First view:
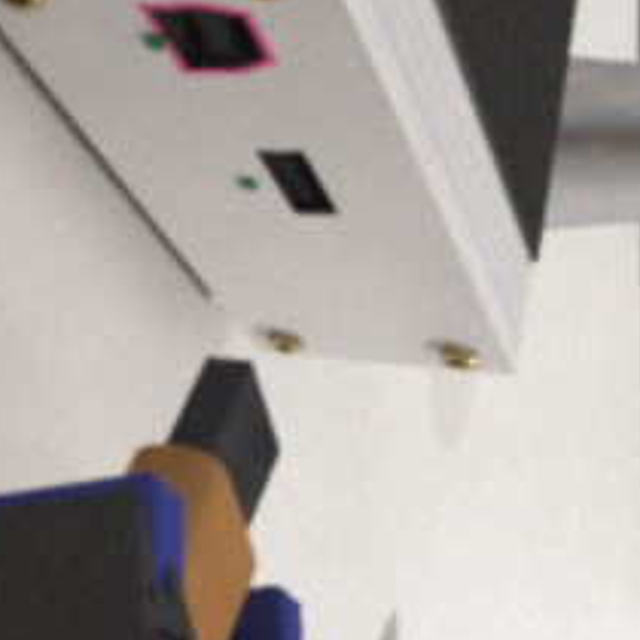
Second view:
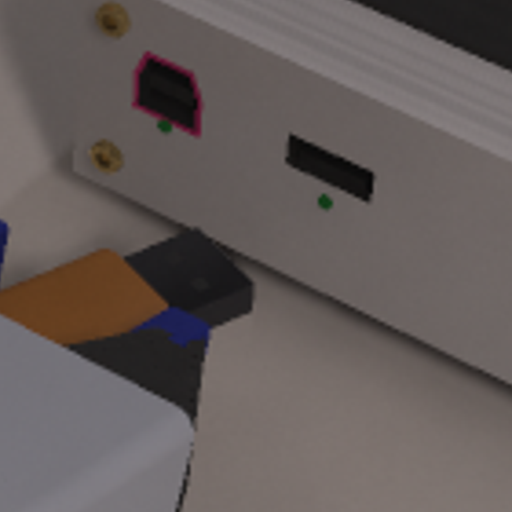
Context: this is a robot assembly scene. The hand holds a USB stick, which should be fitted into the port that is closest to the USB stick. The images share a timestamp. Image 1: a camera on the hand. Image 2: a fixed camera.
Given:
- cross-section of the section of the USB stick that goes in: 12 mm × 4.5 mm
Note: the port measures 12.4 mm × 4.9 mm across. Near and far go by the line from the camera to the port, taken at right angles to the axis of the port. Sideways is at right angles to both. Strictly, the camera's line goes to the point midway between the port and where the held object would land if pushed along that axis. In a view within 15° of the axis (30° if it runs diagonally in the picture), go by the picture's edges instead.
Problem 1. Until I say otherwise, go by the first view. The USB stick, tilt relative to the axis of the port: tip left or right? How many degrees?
right, 8°

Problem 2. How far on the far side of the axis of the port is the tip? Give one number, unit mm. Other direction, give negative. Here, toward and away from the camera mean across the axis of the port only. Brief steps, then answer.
The first view: tip at [245, 403], port at [298, 183]
The second view: tip at [225, 268], port at [329, 168]
Let g be the gap along the axis, d the offset away from the first view's camera, and s the offset to the right in the first view
s ≈ 0.0 mm
In the first view it looks 20.4 mm out along the axis: 0.89 g + 0.46 d = 20.4
In the second view it looks 0.0 mm across the axis (down is positive): 1.0 d - 0.09 s = 0.0
Solving: g = 22.9 mm, d = 0.0 mm
Answer: 0.0

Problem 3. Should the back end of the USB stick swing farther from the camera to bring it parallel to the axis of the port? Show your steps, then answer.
If it were straight, the USB stick would be seen about 72° from end-on
It's seen about 53° from end-on
Its back end leans 72 - 53 = 19° closer to the camera, so its tip points farther from the camera
Answer: yes
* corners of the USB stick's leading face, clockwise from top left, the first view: [206, 354], [253, 358], [282, 451], [237, 445]
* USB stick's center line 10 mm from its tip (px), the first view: [207, 488]
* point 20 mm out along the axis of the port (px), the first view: [253, 372]
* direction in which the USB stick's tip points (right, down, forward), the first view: [0.37, -0.64, 0.68]
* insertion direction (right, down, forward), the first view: [0.25, -0.87, 0.42]
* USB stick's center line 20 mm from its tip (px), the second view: [83, 328]
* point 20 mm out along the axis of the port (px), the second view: [239, 255]
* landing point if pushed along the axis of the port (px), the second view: [329, 168]
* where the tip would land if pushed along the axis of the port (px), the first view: [298, 183]
